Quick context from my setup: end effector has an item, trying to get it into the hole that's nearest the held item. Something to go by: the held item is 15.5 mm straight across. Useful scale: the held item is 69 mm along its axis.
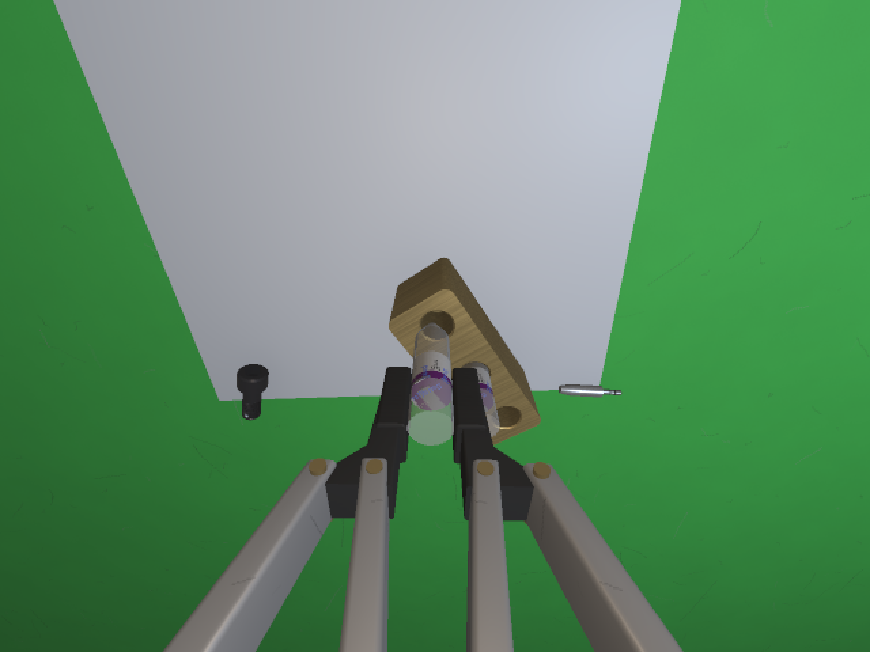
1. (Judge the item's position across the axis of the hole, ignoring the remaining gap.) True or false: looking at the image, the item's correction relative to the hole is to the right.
True
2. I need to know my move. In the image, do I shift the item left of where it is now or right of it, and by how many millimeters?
Right of it, 2.4 mm
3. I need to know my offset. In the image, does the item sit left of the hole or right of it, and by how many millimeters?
Left of it, 2.4 mm
